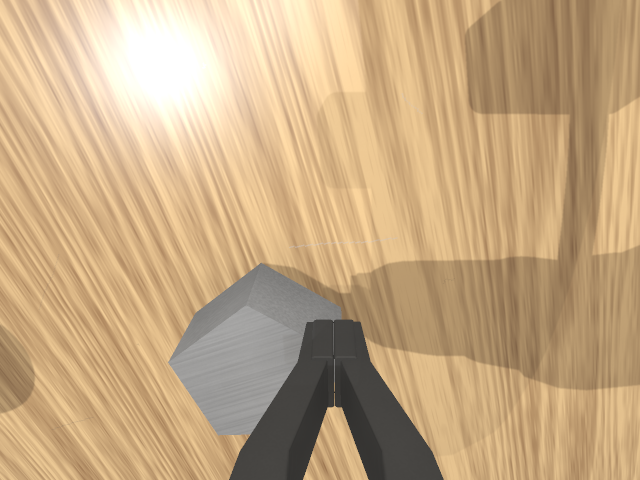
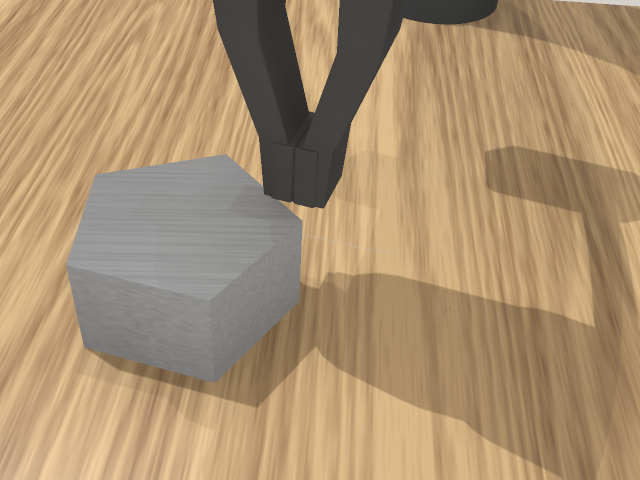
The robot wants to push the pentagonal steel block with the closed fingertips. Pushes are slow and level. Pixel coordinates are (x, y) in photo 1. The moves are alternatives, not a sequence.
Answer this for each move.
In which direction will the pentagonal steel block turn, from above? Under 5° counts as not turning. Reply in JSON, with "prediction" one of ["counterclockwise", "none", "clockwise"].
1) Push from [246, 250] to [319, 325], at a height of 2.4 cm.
{"prediction": "clockwise"}
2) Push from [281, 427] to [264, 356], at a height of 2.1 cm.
{"prediction": "none"}
